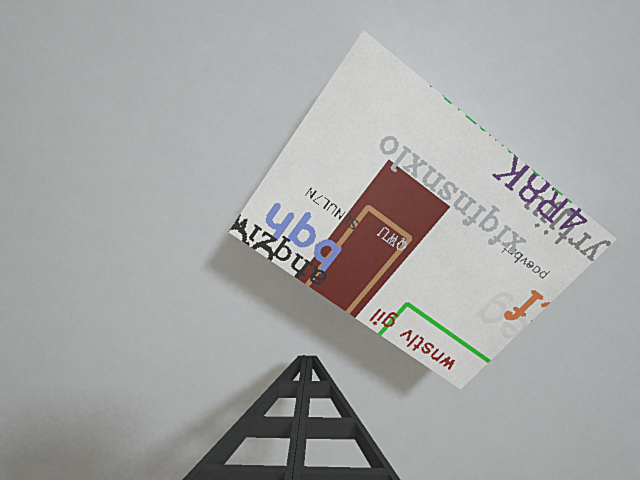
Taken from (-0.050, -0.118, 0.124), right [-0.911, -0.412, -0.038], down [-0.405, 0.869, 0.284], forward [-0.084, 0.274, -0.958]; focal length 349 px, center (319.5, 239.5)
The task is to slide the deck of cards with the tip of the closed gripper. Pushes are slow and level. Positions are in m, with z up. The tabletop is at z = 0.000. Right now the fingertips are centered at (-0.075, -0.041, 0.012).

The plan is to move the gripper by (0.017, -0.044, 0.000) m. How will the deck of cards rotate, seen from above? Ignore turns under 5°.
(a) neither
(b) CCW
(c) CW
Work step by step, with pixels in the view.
The push goes from (307, 361) to (313, 242).
In the view, it goes mostly up.
The center of mass is at (412, 227).
The push's line passes left of the center of mass.
Pushing up, left of the center of mass, turns it clockwise.
Answer: c

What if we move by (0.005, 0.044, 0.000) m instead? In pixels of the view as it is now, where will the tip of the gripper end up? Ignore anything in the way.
(252, 440)

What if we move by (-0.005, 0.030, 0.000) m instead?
(288, 423)

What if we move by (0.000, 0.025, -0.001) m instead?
(282, 408)
